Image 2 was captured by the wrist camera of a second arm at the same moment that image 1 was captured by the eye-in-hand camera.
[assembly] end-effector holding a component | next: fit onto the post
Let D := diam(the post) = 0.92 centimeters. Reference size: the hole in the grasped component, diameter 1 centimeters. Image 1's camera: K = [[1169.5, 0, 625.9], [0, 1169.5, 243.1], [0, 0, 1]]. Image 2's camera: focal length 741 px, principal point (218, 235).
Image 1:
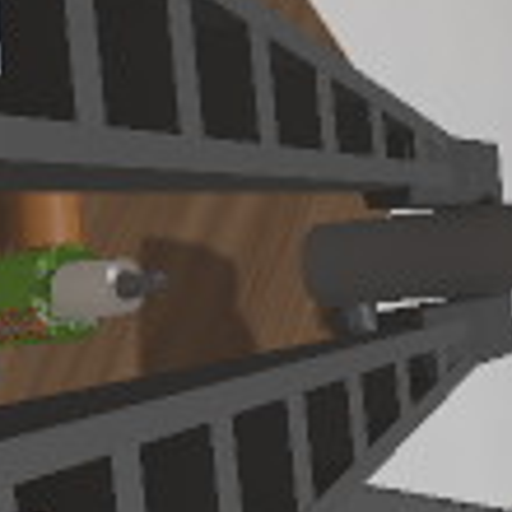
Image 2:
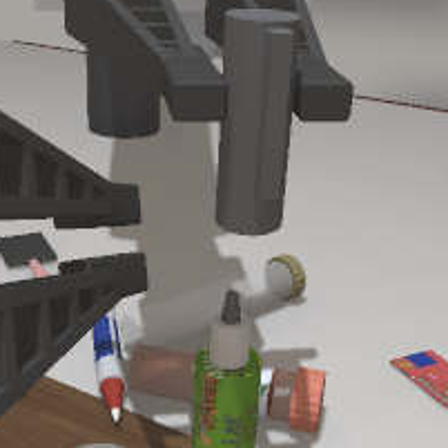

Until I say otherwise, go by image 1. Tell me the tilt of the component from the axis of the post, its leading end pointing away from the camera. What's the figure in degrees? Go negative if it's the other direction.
-3
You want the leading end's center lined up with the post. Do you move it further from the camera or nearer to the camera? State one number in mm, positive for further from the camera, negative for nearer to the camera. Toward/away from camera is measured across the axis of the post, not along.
-10.8
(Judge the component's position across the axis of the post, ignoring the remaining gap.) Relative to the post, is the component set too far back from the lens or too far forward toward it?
Too far back from the lens, 10.8 mm.
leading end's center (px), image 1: (321, 265)
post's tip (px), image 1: (161, 281)
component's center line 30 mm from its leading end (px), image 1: (500, 248)
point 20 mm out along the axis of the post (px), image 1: (272, 269)
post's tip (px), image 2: (232, 292)
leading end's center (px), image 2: (248, 221)
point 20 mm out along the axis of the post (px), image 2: (238, 208)
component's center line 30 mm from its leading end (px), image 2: (259, 69)
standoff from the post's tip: 21.3 mm
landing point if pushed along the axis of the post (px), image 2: (241, 317)
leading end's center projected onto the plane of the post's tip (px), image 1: (207, 278)
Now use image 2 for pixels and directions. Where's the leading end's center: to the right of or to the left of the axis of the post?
right
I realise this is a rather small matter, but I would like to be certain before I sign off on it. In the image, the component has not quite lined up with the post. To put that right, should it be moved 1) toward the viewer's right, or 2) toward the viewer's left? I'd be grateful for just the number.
2
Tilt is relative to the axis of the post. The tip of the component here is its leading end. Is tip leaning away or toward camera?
away
